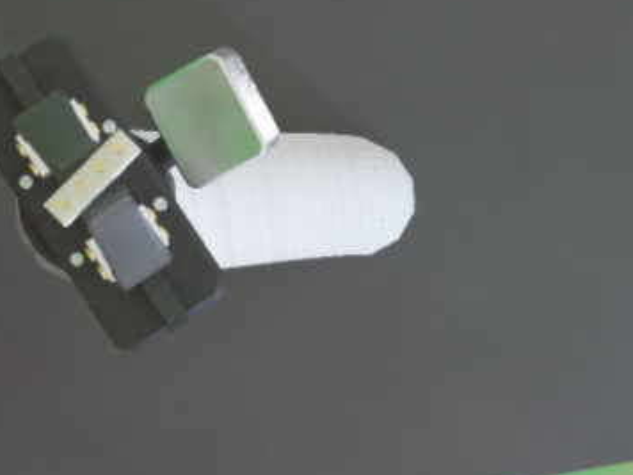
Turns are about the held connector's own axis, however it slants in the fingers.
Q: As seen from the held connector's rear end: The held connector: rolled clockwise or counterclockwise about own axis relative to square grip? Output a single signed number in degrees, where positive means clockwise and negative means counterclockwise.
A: 12

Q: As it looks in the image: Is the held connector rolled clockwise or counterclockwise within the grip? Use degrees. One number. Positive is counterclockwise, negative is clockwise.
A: 12
